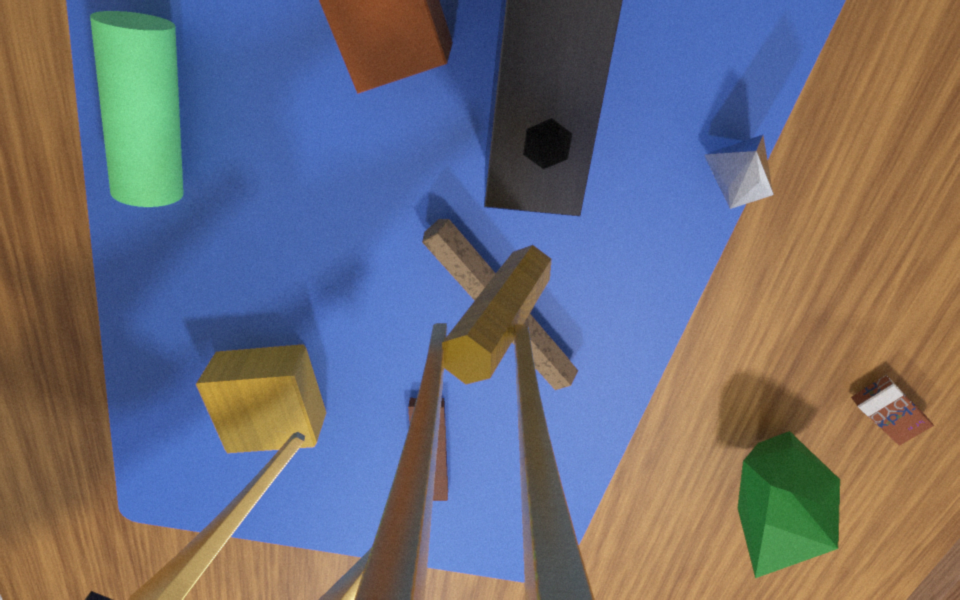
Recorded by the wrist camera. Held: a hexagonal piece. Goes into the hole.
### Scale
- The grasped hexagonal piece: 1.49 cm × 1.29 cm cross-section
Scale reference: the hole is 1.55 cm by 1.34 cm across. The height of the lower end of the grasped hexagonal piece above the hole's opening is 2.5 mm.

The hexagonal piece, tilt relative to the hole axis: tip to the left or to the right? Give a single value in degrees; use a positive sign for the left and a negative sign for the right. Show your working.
Tip at [531, 265]
50 mm back along its center line: [476, 346]
If it were straight, that would be at [542, 360]
The difference has a component of 63.2 px to the left
At about 3.92 px/mm, that's 63.2 / 3.92 = 16.1 mm
Its rear end leans asin(16.1 / 50) = 19° that way, so its tip points to the right
So: -19

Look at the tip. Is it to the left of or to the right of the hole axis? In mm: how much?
10.9 mm left

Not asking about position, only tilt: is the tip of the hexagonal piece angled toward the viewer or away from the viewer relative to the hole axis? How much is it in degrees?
7 degrees away

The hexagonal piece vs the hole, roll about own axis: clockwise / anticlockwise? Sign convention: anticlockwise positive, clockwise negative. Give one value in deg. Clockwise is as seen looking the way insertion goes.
+5

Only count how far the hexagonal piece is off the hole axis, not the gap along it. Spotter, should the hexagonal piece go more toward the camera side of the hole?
Yes

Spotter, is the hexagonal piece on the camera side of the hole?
No
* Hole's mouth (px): [547, 144]
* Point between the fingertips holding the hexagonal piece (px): [480, 328]
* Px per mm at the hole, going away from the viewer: 3.3
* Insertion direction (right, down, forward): [0.01, -0.53, 0.85]
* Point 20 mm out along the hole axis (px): [553, 168]
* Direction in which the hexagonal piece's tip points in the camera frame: [0.35, -0.46, 0.82]
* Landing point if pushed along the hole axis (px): [530, 262]
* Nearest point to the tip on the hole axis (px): [548, 147]
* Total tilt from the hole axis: 20 degrees
